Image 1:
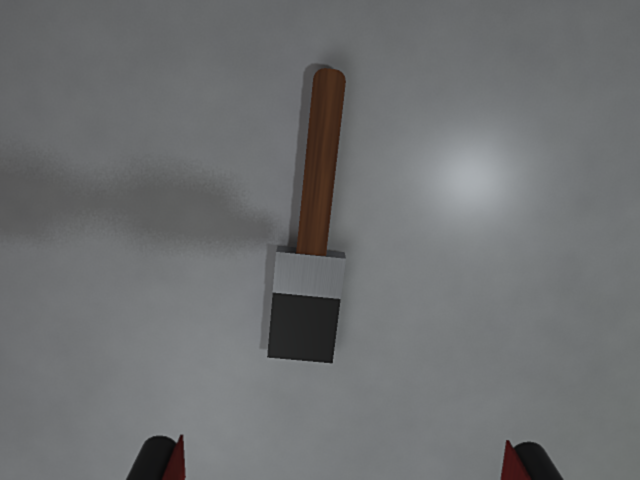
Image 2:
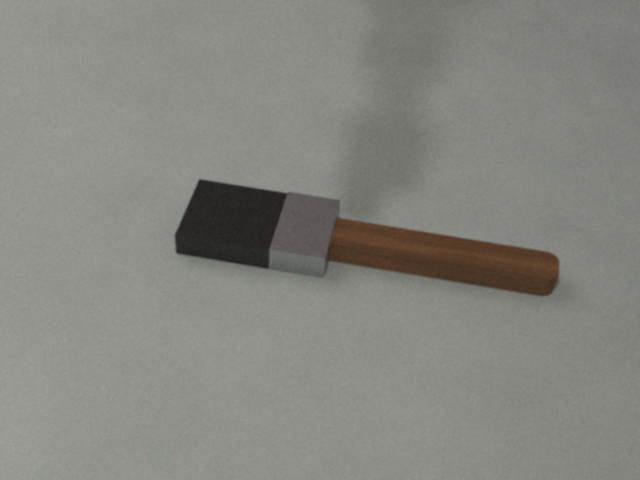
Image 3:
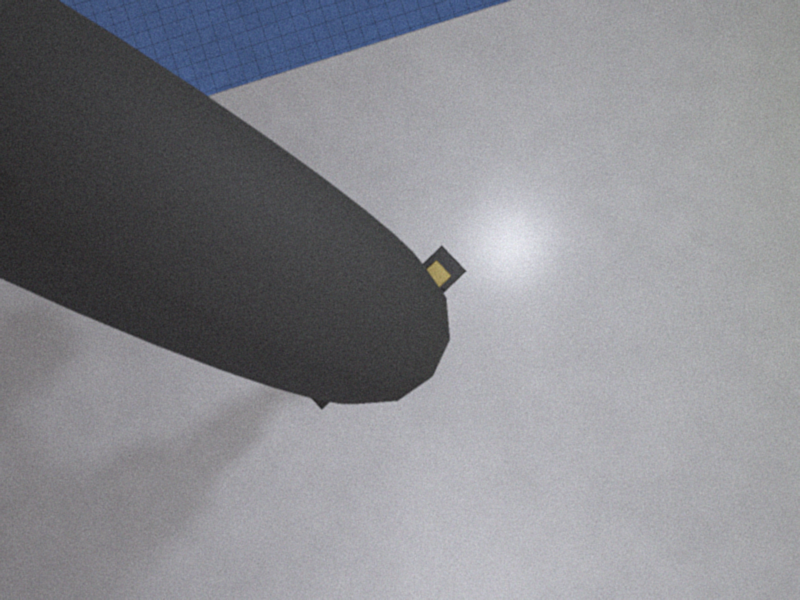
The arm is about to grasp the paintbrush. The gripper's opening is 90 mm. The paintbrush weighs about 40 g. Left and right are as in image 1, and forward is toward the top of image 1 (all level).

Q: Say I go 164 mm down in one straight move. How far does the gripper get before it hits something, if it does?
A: All the way
